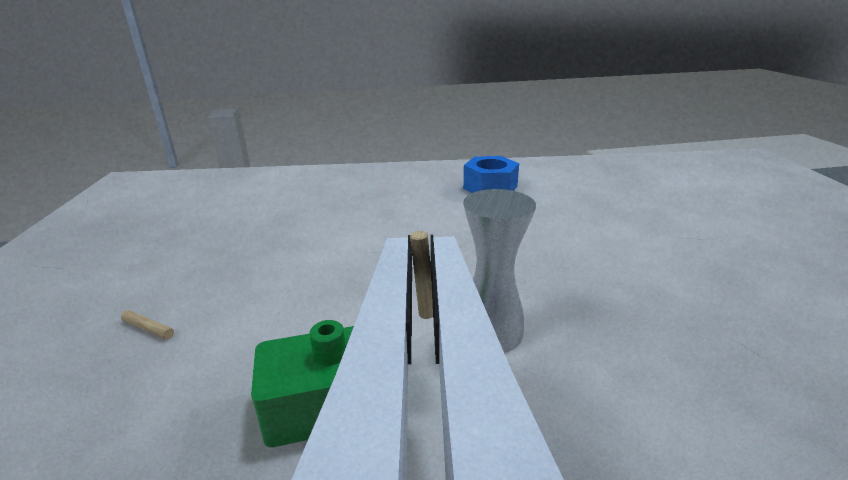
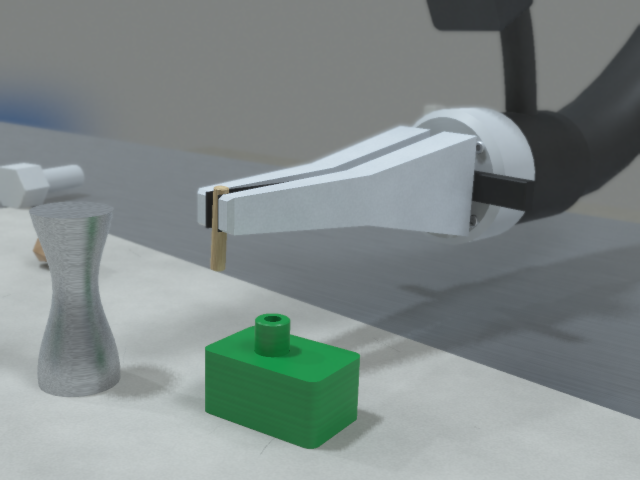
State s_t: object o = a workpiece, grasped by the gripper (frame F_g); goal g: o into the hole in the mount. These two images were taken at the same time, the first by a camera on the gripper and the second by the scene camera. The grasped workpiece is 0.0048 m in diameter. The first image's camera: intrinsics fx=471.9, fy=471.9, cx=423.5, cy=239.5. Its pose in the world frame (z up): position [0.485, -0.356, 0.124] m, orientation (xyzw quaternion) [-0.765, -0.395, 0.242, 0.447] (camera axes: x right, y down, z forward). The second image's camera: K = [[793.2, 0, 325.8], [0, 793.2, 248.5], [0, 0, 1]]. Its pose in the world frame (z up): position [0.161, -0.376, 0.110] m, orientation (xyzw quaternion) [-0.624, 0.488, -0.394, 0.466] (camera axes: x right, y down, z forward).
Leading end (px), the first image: (426, 314)
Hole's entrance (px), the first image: (326, 329)
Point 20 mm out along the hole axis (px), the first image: (318, 275)
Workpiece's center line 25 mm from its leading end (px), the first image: (419, 241)
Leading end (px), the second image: (217, 269)
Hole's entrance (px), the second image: (272, 318)
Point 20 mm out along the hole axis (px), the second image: (274, 253)
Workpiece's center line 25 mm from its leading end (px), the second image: (220, 193)
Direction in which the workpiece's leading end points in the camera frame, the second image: [-0.08, 0.95, 0.30]
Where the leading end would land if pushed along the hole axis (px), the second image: (217, 290)
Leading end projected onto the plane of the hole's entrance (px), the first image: (427, 333)

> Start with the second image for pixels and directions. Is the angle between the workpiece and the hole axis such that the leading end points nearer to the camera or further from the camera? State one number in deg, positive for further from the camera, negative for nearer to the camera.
3

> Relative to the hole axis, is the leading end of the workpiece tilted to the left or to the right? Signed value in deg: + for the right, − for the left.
-2

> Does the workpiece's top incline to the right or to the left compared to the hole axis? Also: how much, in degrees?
Right, 2 degrees

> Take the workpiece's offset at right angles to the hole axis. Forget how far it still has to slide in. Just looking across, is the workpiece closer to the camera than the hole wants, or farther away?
farther away

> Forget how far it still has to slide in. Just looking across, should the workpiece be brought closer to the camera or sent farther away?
closer

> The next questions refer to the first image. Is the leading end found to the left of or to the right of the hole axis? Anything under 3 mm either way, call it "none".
Right

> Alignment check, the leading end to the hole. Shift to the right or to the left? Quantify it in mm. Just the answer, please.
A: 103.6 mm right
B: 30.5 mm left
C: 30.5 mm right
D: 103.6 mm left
B
